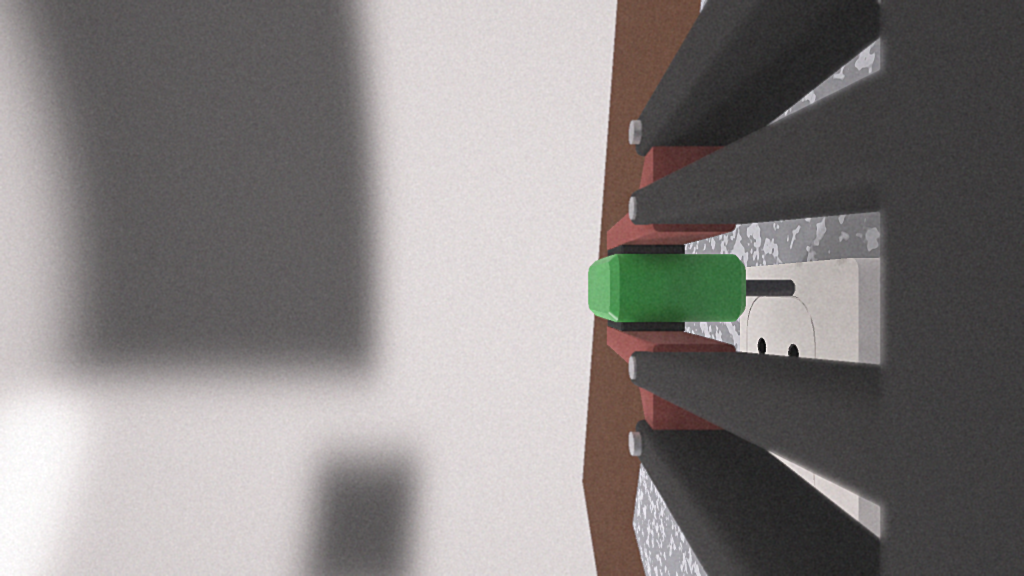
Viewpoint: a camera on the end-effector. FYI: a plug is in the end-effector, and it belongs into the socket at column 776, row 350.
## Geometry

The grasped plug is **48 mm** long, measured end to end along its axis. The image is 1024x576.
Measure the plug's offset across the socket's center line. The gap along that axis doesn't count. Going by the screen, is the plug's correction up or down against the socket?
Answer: The correction is down on the screen.
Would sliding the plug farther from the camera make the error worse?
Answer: No
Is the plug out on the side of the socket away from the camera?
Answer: No
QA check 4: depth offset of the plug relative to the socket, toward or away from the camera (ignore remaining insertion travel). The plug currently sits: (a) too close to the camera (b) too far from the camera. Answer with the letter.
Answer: a
